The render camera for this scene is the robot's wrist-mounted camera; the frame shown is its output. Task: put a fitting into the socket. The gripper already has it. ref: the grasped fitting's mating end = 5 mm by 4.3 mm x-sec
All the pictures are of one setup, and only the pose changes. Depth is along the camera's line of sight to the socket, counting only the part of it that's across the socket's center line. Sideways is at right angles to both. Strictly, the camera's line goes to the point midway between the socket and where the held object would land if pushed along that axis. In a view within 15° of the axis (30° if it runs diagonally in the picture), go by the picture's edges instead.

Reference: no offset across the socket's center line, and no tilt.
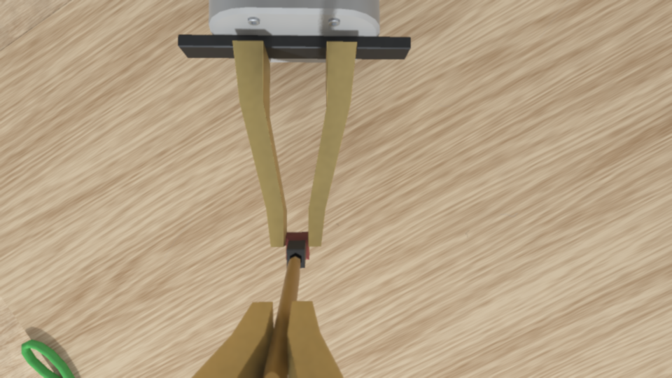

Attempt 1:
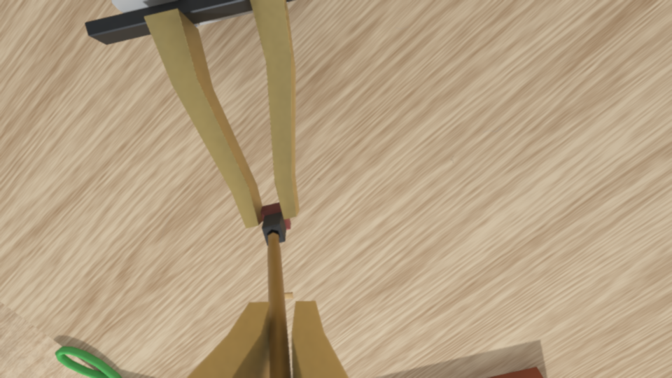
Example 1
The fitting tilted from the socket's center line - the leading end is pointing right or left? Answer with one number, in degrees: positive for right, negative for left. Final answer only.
-5

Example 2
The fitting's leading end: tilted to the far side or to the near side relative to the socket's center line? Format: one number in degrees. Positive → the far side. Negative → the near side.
-1

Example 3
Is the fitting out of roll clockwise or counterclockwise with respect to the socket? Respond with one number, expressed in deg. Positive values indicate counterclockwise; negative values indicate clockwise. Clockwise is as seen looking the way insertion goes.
-13
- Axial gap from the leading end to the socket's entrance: 2.6 mm

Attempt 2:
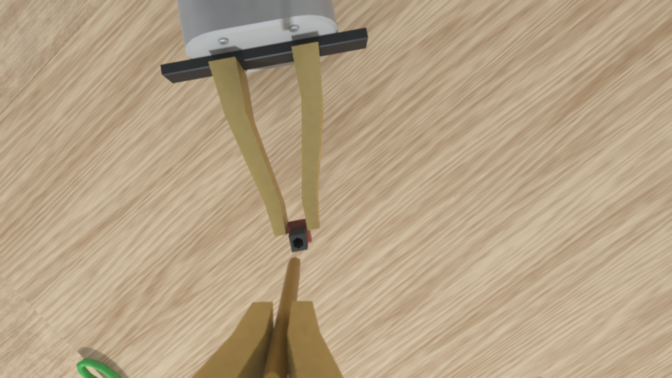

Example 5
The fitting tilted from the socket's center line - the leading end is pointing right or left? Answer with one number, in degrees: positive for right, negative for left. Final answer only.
0

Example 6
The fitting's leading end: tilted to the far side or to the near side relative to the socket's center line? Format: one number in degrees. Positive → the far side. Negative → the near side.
1

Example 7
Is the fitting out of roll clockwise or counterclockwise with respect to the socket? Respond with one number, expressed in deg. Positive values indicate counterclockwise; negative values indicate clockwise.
-10
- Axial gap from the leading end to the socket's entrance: 25.6 mm

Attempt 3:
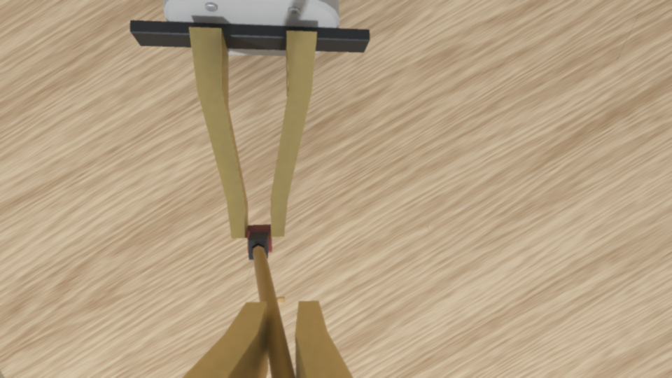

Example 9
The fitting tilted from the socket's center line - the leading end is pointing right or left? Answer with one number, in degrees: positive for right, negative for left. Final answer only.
-8

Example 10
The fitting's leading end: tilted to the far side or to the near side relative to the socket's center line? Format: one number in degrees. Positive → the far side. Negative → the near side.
-6

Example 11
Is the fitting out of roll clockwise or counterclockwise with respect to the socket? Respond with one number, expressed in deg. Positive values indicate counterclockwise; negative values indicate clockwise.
0
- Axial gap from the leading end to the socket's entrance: 1.4 mm

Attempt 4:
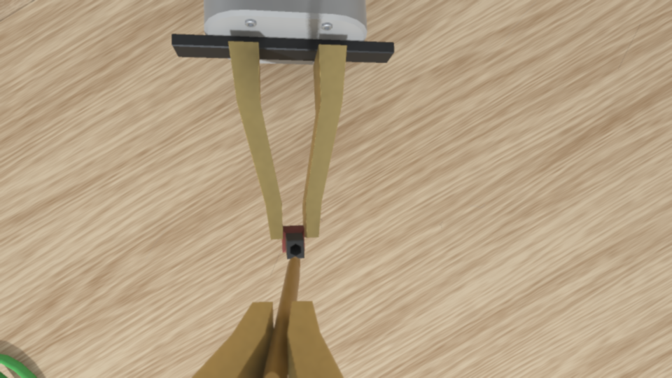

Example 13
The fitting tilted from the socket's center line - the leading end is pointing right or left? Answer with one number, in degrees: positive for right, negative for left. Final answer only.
7

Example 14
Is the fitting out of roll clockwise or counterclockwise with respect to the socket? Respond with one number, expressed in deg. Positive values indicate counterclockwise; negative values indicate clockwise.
0
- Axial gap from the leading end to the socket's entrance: 12.1 mm

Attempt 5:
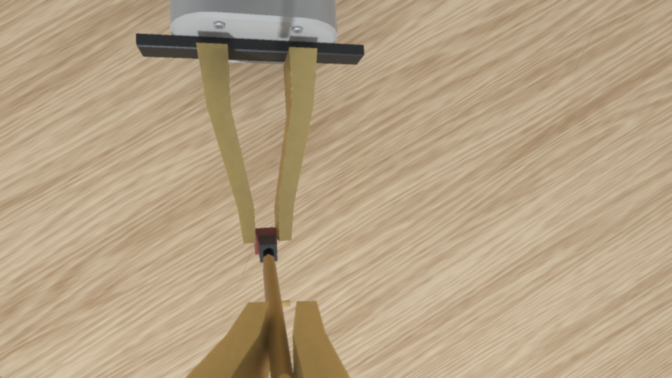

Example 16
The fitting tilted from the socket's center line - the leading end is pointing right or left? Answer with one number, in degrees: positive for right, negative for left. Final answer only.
2

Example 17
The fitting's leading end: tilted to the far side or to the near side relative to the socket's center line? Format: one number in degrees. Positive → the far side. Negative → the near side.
1

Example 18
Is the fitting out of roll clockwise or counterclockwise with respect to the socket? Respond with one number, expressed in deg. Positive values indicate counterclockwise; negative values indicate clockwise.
0
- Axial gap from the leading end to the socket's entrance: 15.1 mm

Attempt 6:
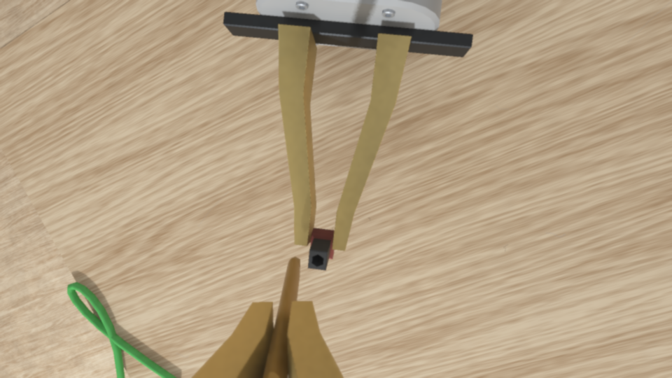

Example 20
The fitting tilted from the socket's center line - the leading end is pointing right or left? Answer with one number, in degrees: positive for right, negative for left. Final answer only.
-5

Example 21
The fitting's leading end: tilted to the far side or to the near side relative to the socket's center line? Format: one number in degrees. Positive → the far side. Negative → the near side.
8

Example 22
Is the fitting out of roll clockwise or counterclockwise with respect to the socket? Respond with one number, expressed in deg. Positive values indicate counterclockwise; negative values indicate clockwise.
6
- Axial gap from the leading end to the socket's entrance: 1.0 mm

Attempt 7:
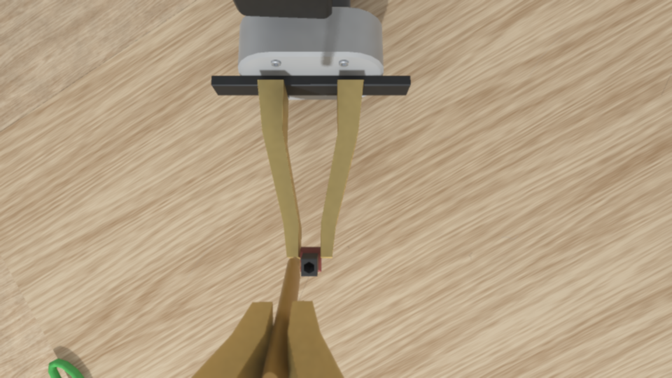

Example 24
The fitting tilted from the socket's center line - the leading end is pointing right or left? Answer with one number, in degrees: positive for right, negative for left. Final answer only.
-2

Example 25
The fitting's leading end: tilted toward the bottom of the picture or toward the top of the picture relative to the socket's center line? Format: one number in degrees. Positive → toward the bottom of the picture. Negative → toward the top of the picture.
-7

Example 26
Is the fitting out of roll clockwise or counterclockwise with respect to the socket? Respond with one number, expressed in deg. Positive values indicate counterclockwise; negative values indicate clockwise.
5

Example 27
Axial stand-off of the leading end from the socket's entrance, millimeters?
Hard to tell when looking along the axis: about 10 to 29 mm. A look from the side would help.
